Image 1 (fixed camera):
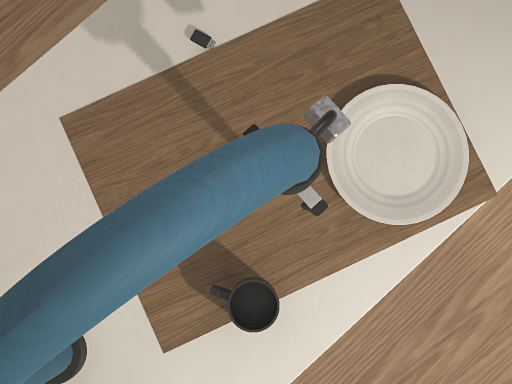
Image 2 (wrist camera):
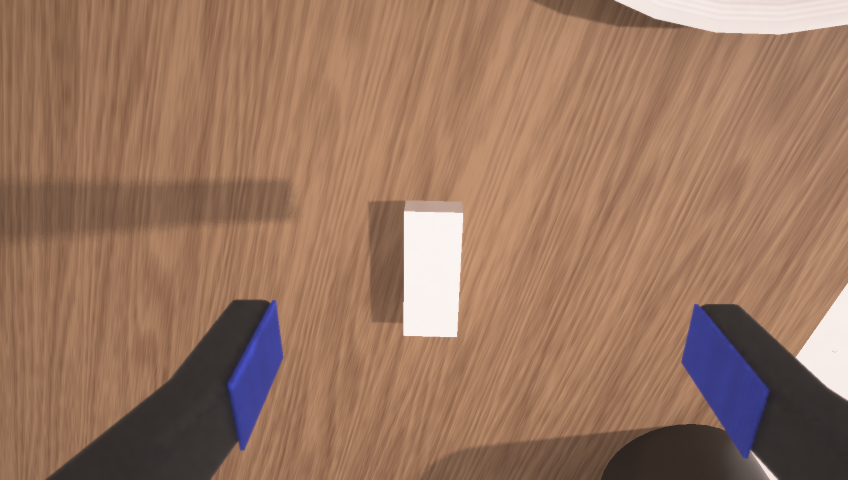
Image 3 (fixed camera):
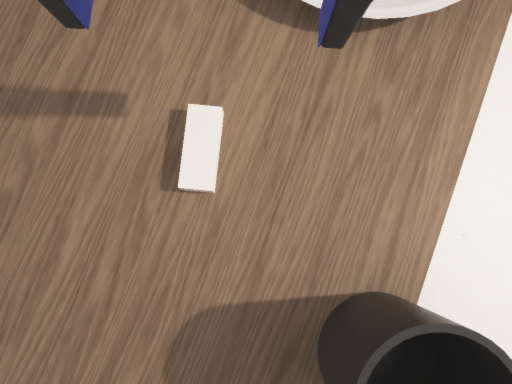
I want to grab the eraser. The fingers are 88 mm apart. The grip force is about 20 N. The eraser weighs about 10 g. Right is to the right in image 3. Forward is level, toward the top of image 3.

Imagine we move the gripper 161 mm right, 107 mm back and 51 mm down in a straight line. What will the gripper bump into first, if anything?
Nothing
